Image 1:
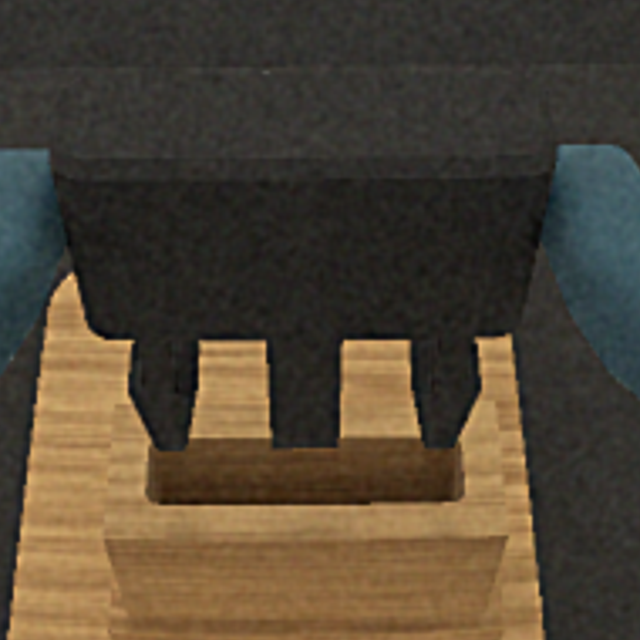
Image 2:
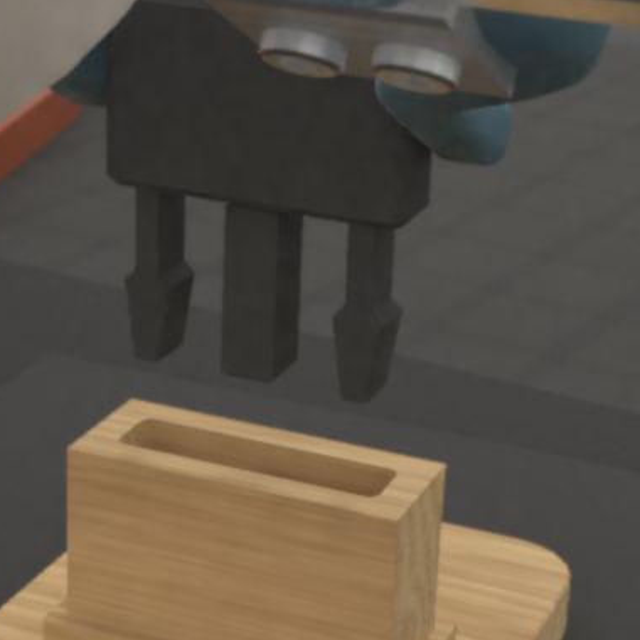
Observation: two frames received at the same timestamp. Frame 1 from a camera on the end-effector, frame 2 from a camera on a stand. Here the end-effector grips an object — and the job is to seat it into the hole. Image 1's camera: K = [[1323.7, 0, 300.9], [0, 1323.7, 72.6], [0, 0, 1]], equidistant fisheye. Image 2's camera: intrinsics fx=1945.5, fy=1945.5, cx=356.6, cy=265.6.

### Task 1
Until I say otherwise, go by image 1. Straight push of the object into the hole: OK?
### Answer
Yes. It's lined up and straight, so slide it straight in.
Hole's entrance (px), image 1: (305, 470)
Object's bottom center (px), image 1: (304, 419)
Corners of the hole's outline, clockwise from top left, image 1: (149, 436), (460, 434), (466, 502), (144, 504)
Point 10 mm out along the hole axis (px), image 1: (304, 420)
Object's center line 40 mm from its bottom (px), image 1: (302, 118)
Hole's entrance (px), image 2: (256, 456)
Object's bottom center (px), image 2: (259, 369)
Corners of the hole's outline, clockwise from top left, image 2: (114, 441), (145, 417), (400, 470), (376, 498)
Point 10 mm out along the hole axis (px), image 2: (259, 371)
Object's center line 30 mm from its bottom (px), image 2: (268, 97)
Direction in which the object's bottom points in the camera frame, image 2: [-0.05, 0.94, 0.33]
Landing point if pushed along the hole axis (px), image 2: (256, 456)
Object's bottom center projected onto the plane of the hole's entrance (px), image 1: (305, 470)
